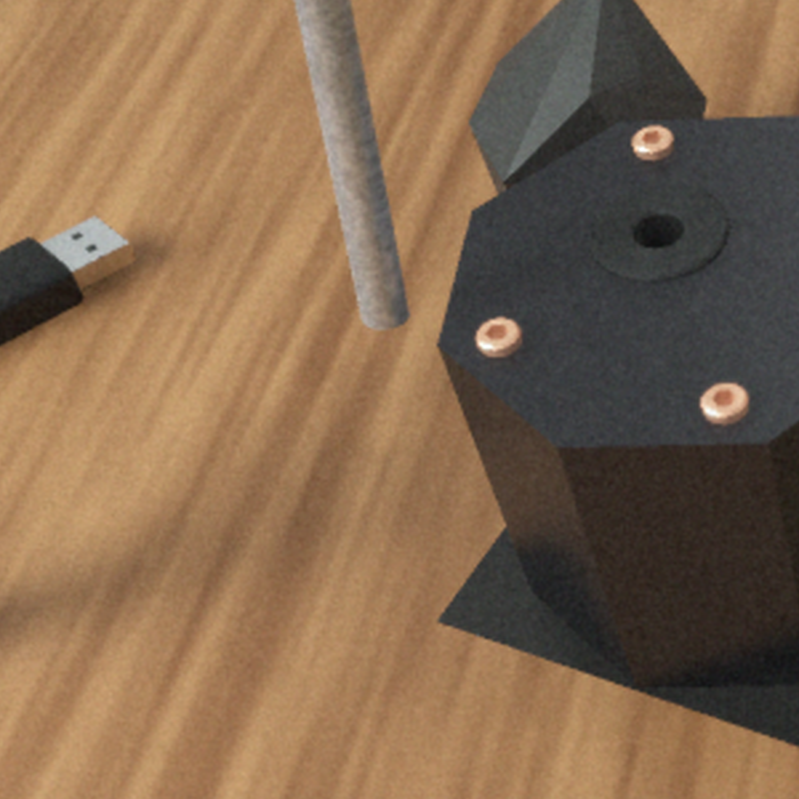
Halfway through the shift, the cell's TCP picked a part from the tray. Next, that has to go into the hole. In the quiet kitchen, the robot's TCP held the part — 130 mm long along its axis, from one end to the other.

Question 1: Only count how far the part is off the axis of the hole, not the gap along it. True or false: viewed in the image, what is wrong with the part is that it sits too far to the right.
False

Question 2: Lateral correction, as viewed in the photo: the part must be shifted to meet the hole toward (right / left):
Right

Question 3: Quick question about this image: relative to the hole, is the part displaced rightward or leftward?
It's displaced leftward.

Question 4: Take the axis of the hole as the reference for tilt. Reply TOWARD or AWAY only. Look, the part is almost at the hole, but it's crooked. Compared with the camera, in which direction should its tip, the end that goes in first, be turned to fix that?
AWAY

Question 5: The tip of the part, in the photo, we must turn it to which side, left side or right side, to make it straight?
right

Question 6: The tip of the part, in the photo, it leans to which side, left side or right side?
left

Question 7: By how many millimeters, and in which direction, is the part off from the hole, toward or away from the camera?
3.4 mm toward the camera
